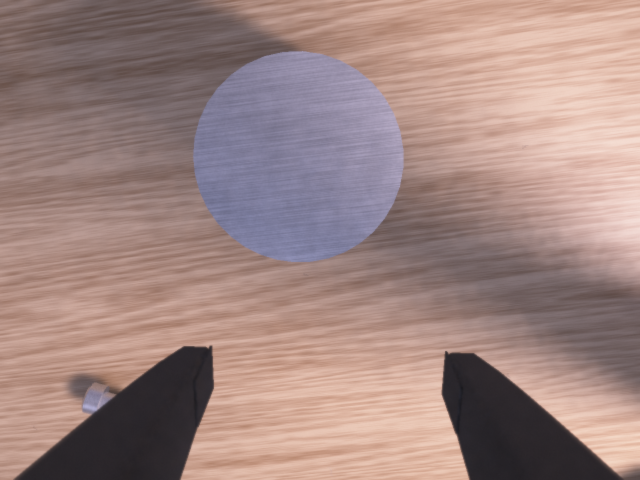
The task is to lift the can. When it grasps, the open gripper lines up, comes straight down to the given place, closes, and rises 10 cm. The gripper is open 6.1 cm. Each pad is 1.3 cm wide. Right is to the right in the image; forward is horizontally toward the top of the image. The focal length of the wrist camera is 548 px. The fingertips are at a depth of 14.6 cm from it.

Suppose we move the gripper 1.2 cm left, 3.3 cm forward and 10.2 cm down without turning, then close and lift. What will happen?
A finger hits the can on the way in.

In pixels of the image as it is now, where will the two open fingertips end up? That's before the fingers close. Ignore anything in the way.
[230, 179] and [372, 182]

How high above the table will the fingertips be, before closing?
7.0 cm

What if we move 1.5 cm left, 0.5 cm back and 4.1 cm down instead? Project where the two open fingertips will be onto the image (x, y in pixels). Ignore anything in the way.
[195, 321] and [374, 325]

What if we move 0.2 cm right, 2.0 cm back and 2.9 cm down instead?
[242, 377] and [429, 382]
